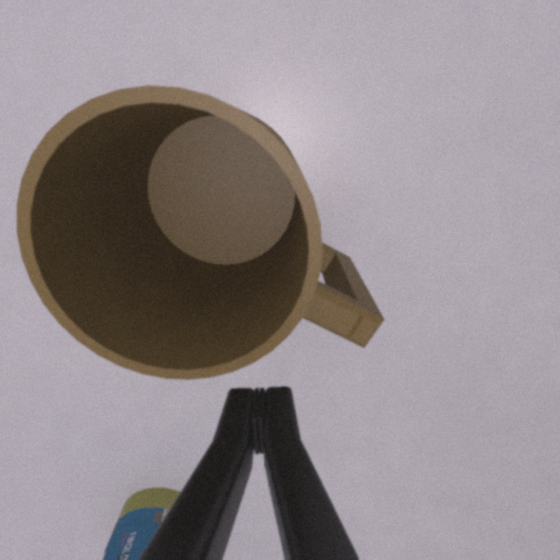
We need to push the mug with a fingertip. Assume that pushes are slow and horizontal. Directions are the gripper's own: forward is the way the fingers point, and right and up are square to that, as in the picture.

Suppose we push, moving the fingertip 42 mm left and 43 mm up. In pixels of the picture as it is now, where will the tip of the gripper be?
(117, 295)

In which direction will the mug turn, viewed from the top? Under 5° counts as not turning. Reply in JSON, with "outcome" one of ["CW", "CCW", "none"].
{"outcome": "CW"}

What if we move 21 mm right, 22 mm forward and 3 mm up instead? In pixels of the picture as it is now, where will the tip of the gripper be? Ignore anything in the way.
(314, 359)

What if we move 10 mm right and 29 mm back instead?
(292, 469)

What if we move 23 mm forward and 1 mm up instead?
(264, 364)

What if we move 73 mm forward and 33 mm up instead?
(263, 252)
